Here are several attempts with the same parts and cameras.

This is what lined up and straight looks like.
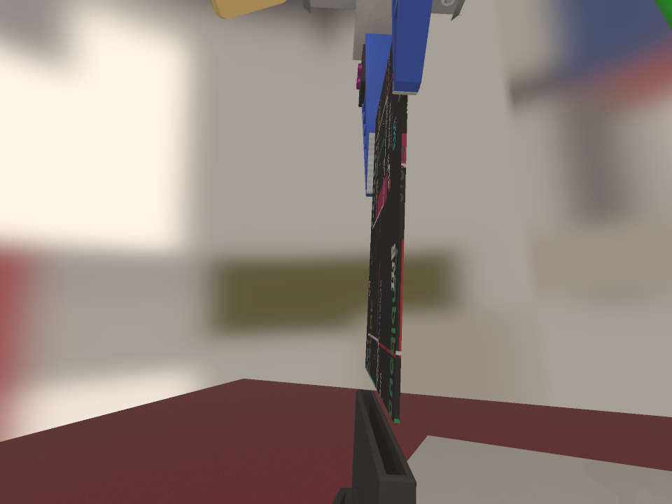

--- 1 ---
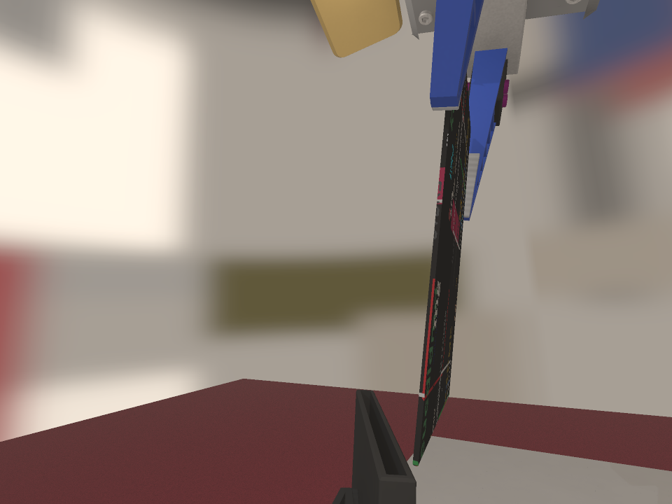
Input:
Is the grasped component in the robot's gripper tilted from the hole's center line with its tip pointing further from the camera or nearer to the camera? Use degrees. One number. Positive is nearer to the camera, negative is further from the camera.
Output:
-2
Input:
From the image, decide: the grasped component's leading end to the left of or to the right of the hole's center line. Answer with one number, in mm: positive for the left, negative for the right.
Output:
-13.9
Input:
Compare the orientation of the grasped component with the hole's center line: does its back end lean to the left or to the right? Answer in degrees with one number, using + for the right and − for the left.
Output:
+4
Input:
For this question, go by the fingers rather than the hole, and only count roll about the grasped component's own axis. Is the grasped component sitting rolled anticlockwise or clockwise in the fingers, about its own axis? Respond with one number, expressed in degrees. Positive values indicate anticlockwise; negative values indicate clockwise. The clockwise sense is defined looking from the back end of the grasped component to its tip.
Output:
0
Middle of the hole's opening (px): (375, 418)
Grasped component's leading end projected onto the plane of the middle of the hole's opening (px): (436, 423)
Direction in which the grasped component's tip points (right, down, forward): [-0.13, 0.98, -0.13]

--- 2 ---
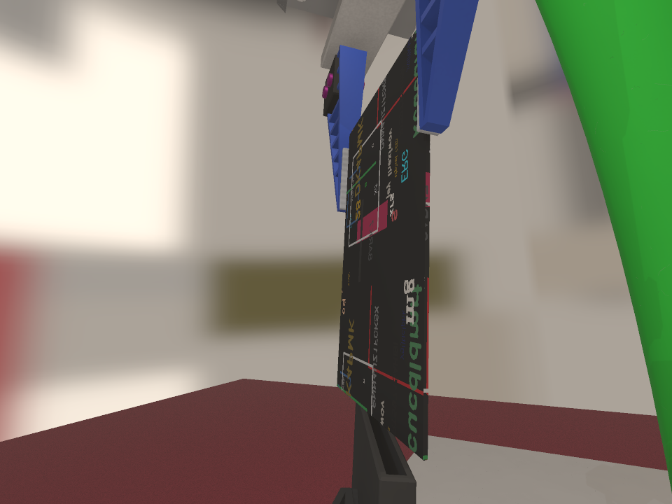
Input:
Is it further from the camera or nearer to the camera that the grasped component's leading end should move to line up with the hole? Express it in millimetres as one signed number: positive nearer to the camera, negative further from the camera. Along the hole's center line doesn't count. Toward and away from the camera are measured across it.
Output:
+1.7
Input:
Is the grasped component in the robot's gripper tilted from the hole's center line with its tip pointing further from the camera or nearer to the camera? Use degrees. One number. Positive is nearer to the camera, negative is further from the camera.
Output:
0
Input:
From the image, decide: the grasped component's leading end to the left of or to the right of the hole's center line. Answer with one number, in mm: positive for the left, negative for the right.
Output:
+1.8
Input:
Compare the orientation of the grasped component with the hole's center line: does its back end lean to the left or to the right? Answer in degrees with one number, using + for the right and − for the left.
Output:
0
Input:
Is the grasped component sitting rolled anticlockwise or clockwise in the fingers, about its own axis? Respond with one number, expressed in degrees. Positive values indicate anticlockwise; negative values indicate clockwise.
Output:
0
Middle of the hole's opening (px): (375, 418)
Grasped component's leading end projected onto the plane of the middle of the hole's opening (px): (367, 415)
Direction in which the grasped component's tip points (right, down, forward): [-0.05, 0.98, -0.17]

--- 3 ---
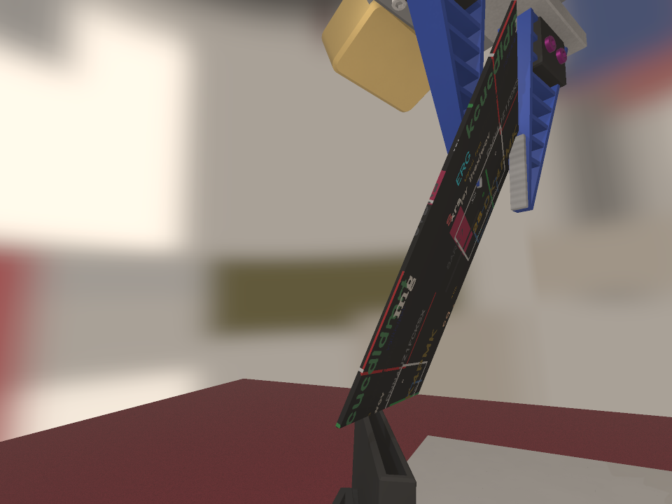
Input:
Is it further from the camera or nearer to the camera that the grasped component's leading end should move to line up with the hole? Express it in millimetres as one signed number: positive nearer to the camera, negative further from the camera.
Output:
+3.8
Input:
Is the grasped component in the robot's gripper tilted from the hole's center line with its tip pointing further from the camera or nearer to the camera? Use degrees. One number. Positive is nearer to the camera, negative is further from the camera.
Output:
-4
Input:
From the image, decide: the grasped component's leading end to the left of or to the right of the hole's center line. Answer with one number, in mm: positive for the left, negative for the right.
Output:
-2.8
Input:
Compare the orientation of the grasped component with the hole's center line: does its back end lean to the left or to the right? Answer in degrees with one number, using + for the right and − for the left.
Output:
+20
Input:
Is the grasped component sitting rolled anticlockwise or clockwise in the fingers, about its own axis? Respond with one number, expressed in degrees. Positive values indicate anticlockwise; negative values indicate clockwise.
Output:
+24
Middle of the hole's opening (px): (375, 418)
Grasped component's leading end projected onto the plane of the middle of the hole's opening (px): (387, 414)
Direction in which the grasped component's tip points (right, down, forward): [-0.39, 0.92, -0.05]

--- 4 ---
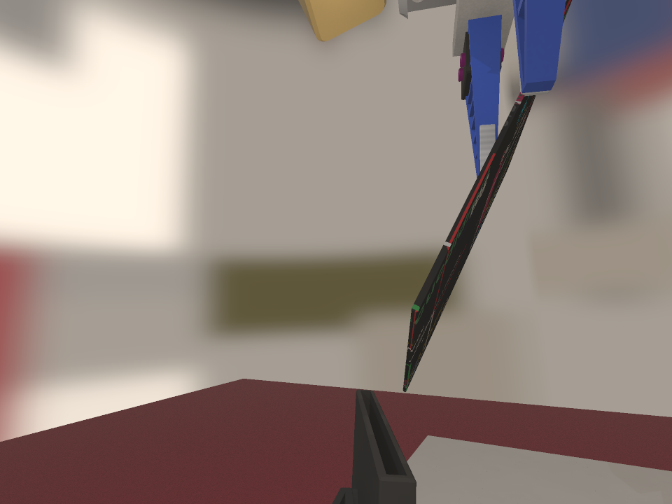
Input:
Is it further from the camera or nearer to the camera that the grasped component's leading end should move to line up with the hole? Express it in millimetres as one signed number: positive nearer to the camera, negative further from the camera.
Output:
-16.8
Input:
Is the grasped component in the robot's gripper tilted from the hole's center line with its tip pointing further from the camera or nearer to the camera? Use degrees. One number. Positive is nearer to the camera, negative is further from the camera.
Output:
+21
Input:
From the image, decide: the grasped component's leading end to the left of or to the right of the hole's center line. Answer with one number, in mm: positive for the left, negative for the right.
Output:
-6.3
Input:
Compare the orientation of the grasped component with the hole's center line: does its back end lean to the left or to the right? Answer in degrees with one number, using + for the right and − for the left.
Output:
+24
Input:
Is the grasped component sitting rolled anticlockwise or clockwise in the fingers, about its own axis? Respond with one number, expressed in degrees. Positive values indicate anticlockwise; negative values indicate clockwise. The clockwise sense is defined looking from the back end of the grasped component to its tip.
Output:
-5
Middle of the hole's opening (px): (375, 418)
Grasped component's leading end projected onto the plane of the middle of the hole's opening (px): (405, 448)
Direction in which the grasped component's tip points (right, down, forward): [-0.51, 0.77, -0.40]

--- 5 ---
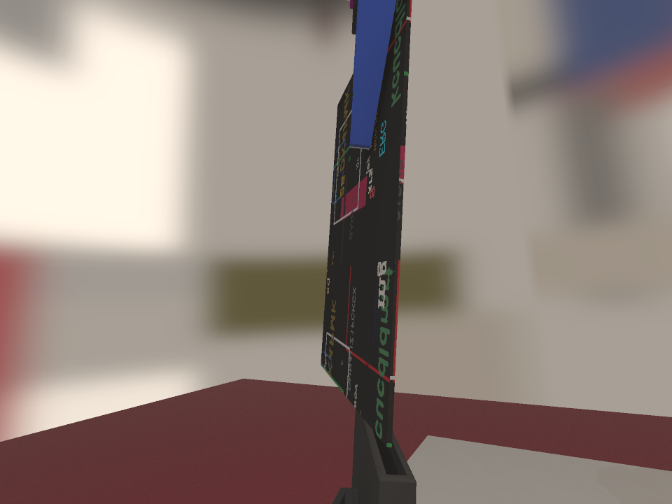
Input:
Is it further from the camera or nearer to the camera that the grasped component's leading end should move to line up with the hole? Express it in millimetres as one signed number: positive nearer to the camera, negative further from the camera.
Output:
-0.7
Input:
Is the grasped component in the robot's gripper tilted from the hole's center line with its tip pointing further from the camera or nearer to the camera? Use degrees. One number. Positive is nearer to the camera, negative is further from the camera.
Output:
-4
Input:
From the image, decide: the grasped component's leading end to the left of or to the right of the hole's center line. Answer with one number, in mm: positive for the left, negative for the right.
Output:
+7.5
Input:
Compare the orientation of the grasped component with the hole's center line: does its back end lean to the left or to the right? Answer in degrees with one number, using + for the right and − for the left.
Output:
+1
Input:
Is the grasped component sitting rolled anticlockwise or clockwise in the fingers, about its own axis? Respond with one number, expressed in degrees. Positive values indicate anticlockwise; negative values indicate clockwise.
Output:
+14
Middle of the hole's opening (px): (375, 418)
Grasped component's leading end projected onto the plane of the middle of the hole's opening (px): (343, 416)
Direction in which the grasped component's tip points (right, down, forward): [-0.06, 0.99, -0.09]

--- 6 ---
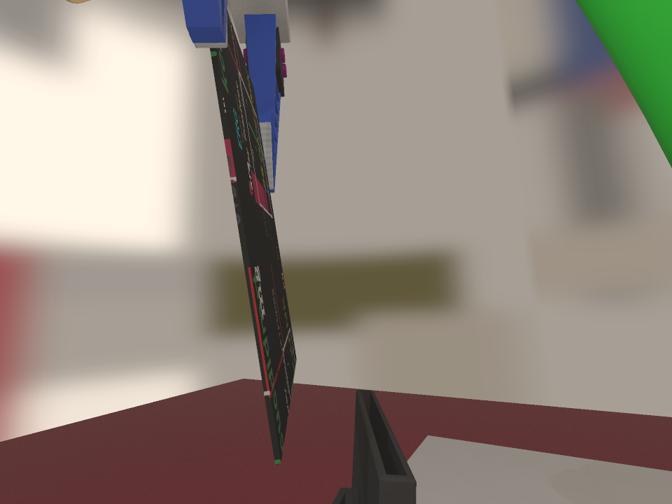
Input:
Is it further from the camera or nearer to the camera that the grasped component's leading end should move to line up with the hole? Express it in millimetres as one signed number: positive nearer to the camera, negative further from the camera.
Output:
-2.4
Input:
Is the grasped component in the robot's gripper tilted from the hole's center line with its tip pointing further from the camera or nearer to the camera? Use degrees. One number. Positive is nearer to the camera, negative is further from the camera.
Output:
-9
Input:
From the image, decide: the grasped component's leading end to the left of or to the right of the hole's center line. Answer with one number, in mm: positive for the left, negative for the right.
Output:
+20.2
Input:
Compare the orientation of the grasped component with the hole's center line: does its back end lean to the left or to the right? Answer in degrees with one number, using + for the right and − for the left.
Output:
-12
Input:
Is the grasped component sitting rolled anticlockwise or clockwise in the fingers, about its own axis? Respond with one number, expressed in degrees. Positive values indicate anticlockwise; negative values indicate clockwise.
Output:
-1
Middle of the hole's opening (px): (375, 418)
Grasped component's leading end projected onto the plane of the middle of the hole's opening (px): (288, 415)
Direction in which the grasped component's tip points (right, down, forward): [0.16, 0.99, -0.01]

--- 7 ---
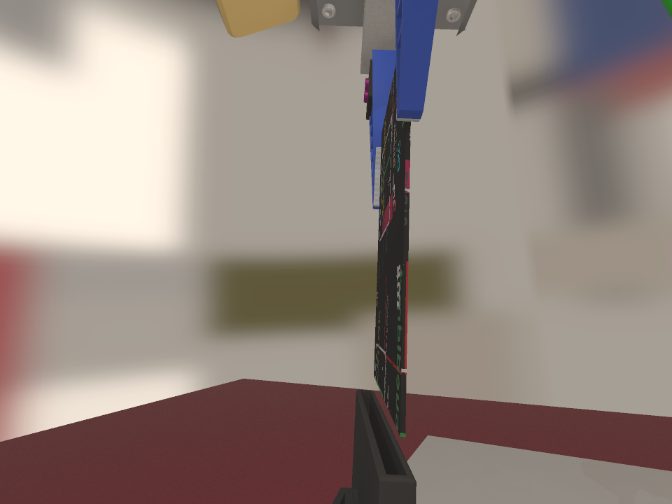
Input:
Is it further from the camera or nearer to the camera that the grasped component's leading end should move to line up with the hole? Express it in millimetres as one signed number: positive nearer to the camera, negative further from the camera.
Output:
+4.3
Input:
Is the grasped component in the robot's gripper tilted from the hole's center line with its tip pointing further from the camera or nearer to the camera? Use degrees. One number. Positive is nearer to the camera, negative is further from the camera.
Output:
0
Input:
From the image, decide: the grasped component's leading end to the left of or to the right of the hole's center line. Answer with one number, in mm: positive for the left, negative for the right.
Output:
-2.0
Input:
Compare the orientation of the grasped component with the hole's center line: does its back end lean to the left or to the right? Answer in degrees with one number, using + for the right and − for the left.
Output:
0
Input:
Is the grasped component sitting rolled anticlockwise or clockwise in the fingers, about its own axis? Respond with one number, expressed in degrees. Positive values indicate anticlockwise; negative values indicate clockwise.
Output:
0
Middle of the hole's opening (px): (375, 418)
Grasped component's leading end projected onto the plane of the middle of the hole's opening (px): (384, 413)
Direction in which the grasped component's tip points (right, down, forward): [-0.05, 0.98, -0.17]
